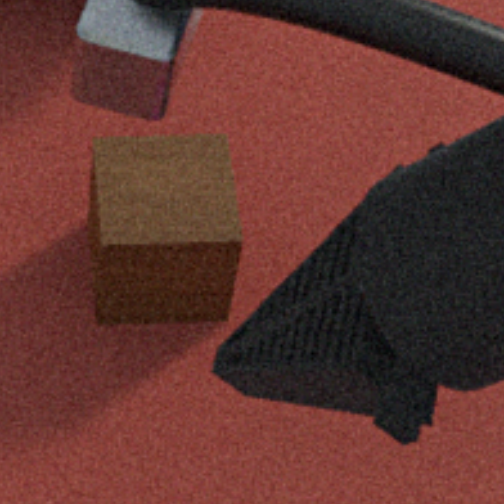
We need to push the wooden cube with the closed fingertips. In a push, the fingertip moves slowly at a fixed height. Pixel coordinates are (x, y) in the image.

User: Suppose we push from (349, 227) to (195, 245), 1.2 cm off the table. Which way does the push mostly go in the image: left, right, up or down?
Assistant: left

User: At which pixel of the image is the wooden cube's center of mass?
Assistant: (161, 230)

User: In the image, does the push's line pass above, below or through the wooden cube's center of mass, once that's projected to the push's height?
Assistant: Through it

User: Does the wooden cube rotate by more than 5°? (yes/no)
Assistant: no
